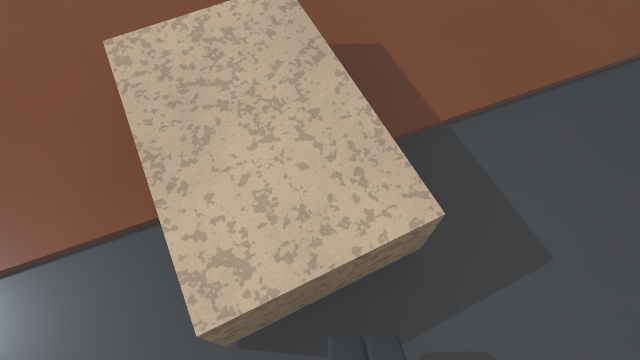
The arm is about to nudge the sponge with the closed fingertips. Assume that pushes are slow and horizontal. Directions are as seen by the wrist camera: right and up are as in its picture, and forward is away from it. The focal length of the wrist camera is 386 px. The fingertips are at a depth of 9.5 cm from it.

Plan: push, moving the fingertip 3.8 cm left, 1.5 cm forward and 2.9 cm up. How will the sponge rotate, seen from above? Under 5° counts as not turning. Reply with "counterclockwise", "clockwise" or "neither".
clockwise
